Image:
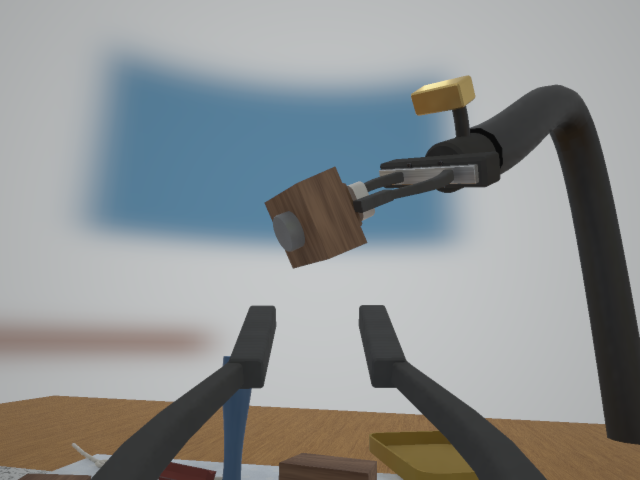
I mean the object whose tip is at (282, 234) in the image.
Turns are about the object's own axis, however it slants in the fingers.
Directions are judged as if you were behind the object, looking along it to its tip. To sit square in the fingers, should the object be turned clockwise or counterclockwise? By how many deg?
counterclockwise, 17°
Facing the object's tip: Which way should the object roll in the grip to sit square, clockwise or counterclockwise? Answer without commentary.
clockwise
